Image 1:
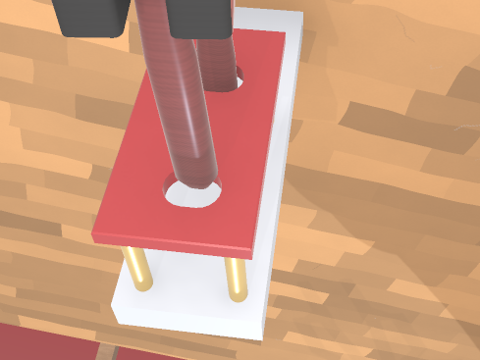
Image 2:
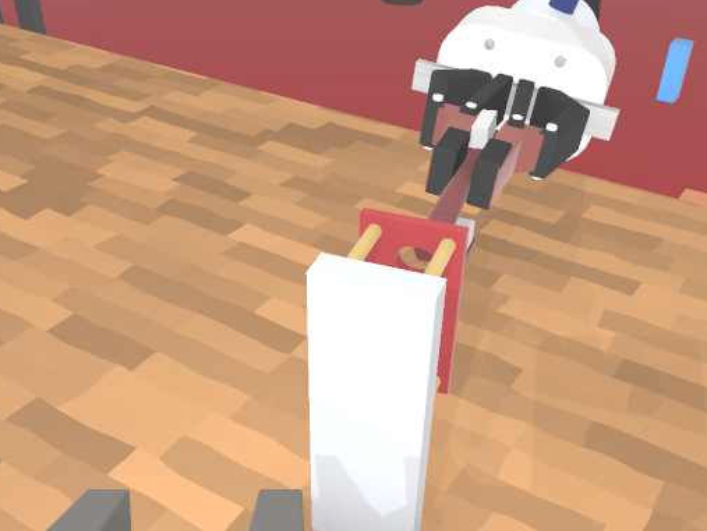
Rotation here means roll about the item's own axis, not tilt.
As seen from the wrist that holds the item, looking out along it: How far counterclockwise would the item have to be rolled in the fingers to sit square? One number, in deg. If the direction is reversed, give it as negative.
9
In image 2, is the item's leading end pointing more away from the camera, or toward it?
Toward
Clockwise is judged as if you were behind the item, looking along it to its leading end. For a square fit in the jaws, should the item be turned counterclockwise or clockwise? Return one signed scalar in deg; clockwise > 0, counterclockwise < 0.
-9
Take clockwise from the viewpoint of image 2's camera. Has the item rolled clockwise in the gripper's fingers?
No
